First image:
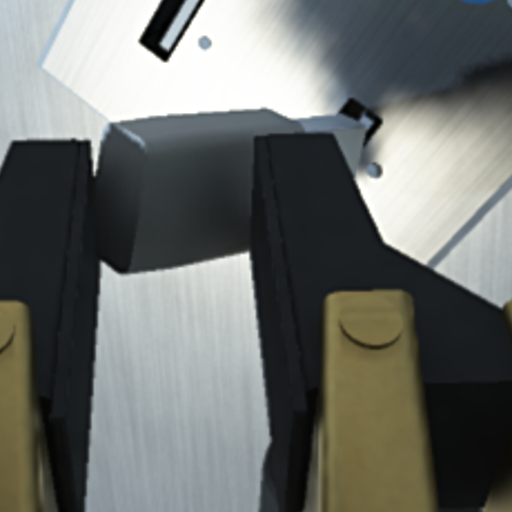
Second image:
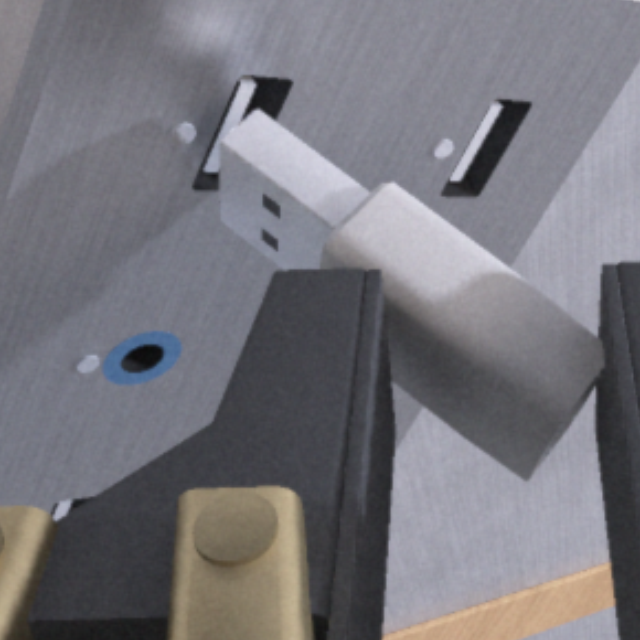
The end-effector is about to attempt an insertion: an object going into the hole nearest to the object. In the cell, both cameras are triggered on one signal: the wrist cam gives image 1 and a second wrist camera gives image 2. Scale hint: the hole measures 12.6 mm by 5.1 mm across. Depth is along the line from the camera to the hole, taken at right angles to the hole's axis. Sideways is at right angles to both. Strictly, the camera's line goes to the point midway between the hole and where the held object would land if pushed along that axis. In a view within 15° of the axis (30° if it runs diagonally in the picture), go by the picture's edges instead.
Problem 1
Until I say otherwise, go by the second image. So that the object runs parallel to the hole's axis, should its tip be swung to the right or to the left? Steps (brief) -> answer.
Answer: Tip at (237, 165)
30 mm back along its center line: (530, 388)
If it were straight, that would be at (387, 458)
The difference has a component of 166.3 px to the right
At about 14.03 px/mm, that's 166.3 / 14.03 = 11.9 mm
Its back end leans asin(11.9 / 30) = 23° that way, so its tip points to the left
Answer: Right

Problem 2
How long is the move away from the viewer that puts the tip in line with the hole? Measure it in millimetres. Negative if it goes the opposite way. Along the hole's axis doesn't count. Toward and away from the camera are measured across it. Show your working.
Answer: The second image: tip at (237, 165), hole at (241, 135)
The first image: tip at (343, 165), hole at (340, 143)
Let g be the gap along the axis, d the offset away from the second image's camera, and s the offset to the right in the second image
s ≈ -1.5 mm
In the second image it looks 2.0 mm out along the axis: 0.72 g + 0.69 d + 0.01 s = 2.0
In the first image it looks 2.0 mm out along the axis: 0.5 g - 0.7 d + 0.51 s = 2.0
Solving: g = 3.9 mm, d = -1.2 mm
Answer: 1.2

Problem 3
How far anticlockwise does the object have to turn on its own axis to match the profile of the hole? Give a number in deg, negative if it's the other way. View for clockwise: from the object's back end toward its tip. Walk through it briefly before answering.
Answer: Across its tip, its midline runs from (217, 182) to (256, 148)
Matched to the hole, that would run from (219, 173) to (253, 157)
So it's rolled about 27° anticlockwise
Answer: -27

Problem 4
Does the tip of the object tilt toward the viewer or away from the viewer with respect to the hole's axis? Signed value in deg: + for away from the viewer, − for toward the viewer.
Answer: -19

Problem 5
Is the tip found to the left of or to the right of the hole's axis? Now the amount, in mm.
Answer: Left, 1.5 mm

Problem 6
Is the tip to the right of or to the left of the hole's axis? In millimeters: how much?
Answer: Left, 1.5 mm

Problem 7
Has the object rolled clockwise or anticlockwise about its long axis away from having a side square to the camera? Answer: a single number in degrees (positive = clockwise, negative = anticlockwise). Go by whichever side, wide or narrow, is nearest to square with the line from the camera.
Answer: 26
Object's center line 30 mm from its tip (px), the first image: (146, 193)
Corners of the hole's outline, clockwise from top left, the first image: (350, 95), (385, 121), (329, 189), (297, 164)
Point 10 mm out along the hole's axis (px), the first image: (315, 179)
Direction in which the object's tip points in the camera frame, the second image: [-0.80, -0.57, 0.21]
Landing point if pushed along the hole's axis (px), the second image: (221, 135)
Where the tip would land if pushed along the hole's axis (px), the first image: (352, 152)

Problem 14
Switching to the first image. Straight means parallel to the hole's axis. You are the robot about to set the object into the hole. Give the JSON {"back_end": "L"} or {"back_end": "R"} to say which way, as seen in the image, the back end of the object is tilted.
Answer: {"back_end": "L"}

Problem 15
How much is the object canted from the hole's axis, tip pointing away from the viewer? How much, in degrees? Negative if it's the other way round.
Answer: 1
